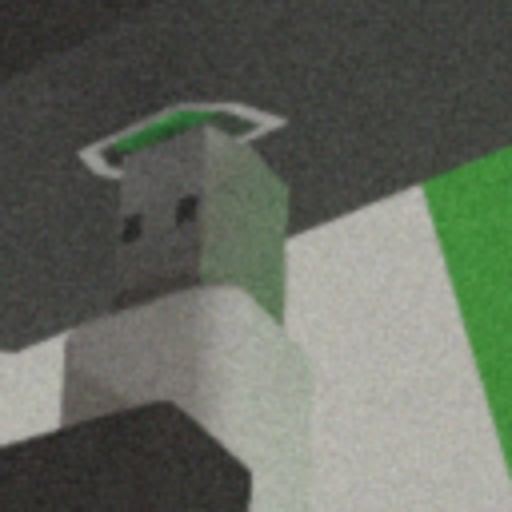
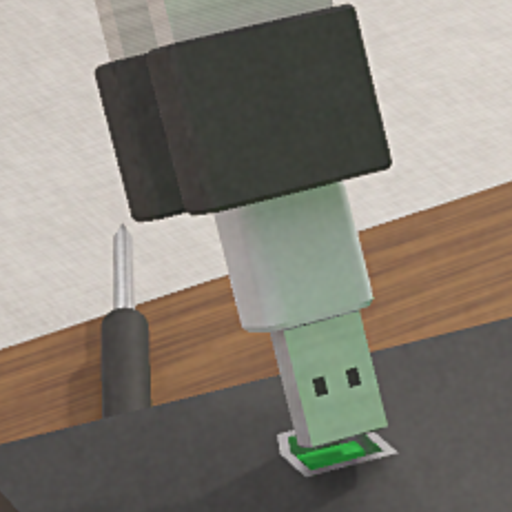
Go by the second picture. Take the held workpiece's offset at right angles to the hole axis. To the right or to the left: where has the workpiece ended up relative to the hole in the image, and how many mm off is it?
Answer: To the right, 0.8 mm

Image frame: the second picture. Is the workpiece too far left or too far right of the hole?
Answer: right

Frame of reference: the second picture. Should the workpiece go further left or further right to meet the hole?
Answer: left

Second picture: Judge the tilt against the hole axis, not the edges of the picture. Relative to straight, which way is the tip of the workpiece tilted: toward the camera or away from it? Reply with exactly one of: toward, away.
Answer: toward

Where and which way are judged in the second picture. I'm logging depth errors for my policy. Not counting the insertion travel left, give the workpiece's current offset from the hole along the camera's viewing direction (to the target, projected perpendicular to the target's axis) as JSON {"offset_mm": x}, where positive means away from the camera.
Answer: {"offset_mm": -1.5}

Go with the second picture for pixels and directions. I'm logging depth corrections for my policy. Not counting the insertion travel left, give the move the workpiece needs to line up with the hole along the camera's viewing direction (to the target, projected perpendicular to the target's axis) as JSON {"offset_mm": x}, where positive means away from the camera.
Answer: {"offset_mm": 1.5}

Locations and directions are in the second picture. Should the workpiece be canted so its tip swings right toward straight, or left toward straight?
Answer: Left

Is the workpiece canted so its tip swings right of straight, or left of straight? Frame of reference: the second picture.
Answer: Right
